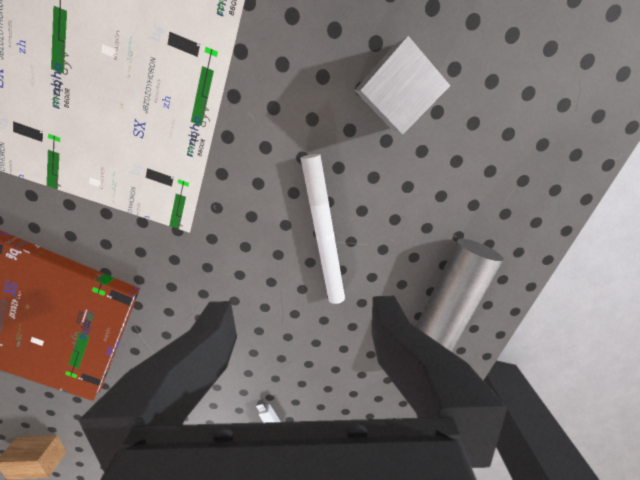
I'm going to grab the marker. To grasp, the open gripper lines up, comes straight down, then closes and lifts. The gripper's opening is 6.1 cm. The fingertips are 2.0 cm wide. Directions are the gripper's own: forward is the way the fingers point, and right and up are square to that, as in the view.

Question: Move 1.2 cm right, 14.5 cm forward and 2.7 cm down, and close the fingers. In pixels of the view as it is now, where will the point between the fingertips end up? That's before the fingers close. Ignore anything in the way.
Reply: [325, 239]

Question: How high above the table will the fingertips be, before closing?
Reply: 1.5 cm

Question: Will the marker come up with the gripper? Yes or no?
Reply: No
